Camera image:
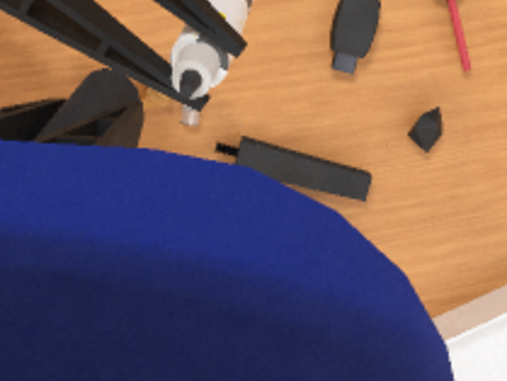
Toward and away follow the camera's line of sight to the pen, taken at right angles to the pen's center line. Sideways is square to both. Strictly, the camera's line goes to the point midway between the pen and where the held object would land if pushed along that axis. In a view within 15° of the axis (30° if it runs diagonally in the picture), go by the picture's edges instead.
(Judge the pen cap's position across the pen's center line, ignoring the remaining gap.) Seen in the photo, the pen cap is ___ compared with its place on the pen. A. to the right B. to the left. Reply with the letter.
B

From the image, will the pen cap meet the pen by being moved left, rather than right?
No
